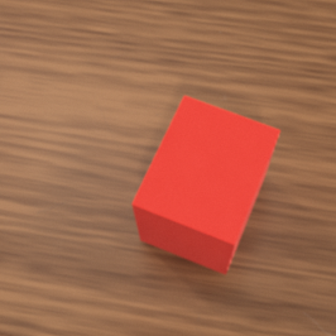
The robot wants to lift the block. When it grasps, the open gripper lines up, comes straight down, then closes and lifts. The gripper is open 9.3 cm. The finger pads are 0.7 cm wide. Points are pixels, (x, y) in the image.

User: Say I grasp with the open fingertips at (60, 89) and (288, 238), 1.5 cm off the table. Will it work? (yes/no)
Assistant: yes
